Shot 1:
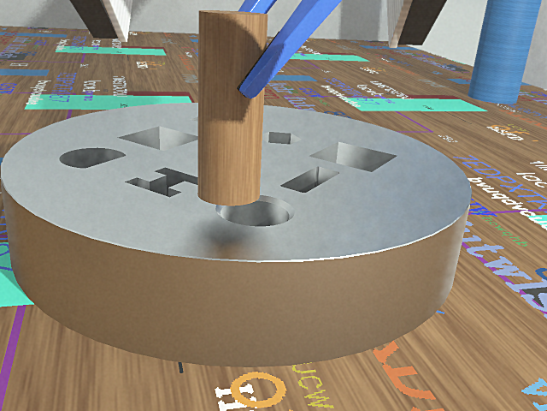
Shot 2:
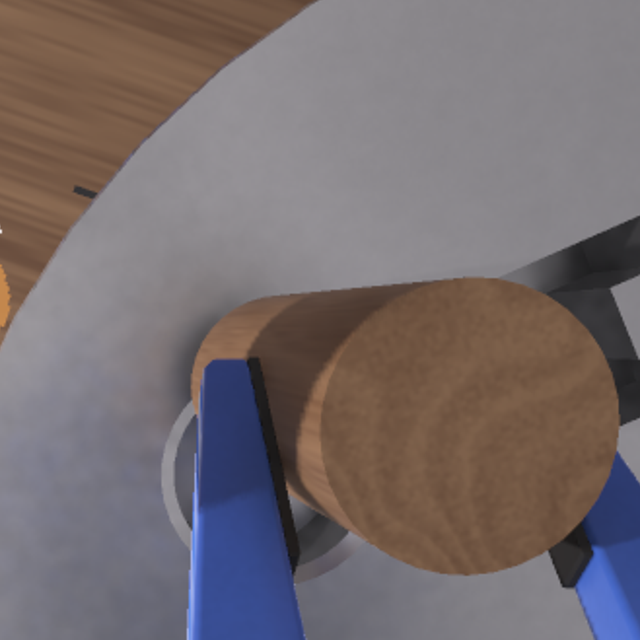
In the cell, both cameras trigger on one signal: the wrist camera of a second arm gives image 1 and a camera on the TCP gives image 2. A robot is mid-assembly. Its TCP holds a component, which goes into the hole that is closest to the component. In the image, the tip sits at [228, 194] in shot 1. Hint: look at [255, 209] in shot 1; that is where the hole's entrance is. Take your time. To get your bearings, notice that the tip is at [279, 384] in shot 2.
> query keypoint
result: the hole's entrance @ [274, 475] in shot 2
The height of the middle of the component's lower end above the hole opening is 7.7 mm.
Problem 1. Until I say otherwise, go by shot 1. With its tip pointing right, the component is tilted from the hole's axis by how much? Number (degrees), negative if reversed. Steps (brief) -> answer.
Tip at [228, 194]
50 mm back along its center line: [233, 34]
If it were straight, that would be at [235, 35]
The difference has a component of 2.5 px left
At about 3.43 px/mm, that's 2.5 / 3.43 = 0.7 mm
Its back end leans asin(0.7 / 50) = 1° that way, so its tip points right
Final answer: 1

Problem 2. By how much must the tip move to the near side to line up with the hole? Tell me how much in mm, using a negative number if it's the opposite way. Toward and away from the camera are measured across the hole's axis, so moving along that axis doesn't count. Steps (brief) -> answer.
Shot 1: tip at [228, 194], hole at [255, 209]
Shot 2: tip at [279, 384], hole at [274, 475]
Let g be the gap along the axis, d the offset away from shot 1's camera, and s the offset to the right in shot 1
s ≈ -9.0 mm
In shot 1 it looks 4.3 mm out along the axis: 0.92 g + 0.4 d + 0.01 s = 4.3
In shot 2 it looks -5.2 mm out along the axis: 0.21 g + 0.98 d + 0.02 s = -5.2
Solving: g = 7.7 mm, d = -6.8 mm
Final answer: -6.8

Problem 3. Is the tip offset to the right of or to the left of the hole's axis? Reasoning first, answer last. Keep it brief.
Tip at [228, 194], hole at [255, 209]
Gap along the axis ≈ 7.7 mm
Pushed straight in, it lands at [227, 216]
Its miss has a component of 26.9 px left
Scale that way ≈ 2.98 px/mm
Offset = 26.9 / 2.98 = 9.0 mm
Final answer: Left
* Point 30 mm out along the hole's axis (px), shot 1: [260, 123]
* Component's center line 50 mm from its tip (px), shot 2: [437, 420]
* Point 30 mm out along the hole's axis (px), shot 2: [330, 512]
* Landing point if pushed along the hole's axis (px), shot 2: [267, 381]

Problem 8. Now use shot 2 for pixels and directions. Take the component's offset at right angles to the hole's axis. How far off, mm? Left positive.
1.0 mm
